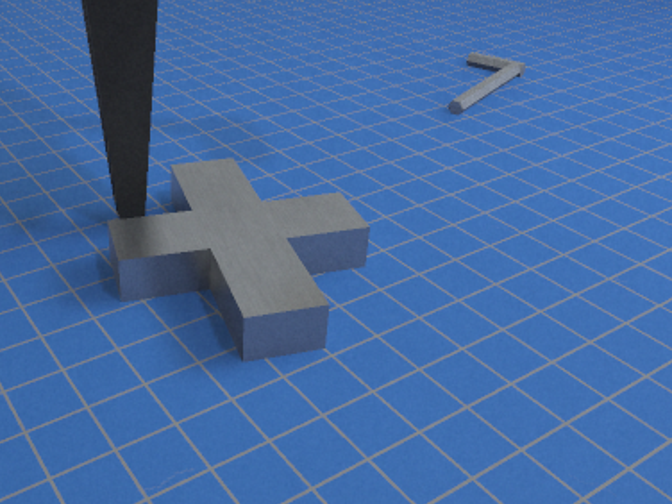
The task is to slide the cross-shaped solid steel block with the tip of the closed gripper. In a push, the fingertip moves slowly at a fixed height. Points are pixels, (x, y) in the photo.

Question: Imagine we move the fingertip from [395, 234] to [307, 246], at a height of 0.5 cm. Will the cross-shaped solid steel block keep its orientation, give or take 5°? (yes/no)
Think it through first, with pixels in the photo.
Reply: In the photo, it goes mostly left.
The center of mass is at [237, 244]. Projected to the push's height, it's at [236, 253].
The push's line passes through the center of mass.
Pushing left, through the center of mass, slides it with almost no turn.
Answer: yes
